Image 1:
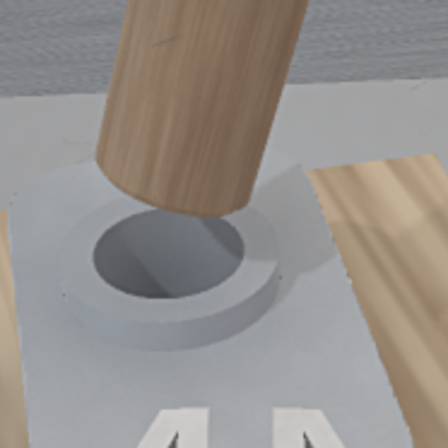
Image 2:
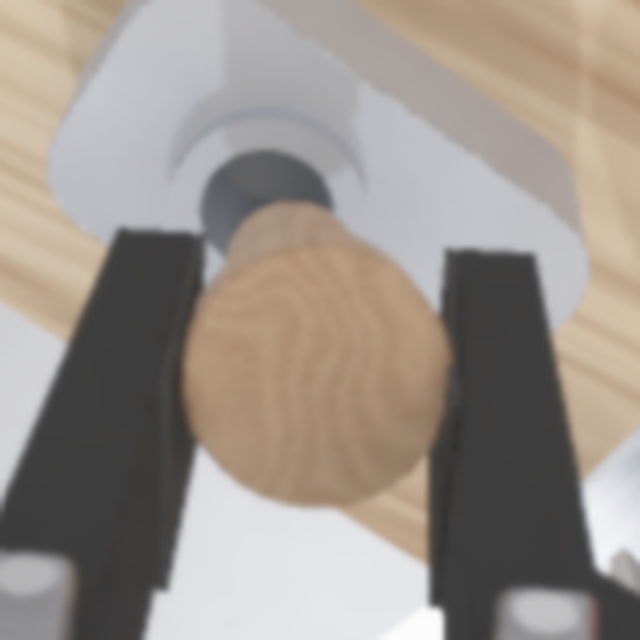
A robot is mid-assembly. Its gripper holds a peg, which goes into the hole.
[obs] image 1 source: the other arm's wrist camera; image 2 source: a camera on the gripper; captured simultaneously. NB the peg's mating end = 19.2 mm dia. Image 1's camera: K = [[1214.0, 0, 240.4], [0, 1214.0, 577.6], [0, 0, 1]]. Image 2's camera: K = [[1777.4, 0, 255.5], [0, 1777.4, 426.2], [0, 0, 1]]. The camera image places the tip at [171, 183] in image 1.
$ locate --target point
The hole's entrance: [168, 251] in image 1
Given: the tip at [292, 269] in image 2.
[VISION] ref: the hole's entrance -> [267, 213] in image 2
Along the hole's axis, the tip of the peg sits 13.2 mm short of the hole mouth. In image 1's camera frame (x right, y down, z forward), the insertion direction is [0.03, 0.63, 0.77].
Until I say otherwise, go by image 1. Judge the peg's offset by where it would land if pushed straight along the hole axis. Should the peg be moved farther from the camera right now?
Yes
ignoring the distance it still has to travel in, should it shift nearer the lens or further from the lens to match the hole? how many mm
further from the lens, 5.1 mm
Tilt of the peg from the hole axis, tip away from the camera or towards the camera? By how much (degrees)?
10° towards
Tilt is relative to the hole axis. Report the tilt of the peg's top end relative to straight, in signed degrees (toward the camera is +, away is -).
-10°
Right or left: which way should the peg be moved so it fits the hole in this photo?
left
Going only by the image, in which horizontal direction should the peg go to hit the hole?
Leftward
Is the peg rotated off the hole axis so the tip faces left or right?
left
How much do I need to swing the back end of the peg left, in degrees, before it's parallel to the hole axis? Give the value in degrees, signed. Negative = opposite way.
+19
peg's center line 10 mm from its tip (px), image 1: [192, 102]
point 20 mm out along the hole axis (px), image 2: [255, 275]
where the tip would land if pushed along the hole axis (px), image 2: [298, 229]
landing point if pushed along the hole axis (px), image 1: [179, 274]
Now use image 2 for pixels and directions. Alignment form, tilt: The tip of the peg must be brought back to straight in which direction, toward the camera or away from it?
The tip must be brought back 21° toward the camera.
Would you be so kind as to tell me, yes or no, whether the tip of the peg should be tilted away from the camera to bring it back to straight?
No
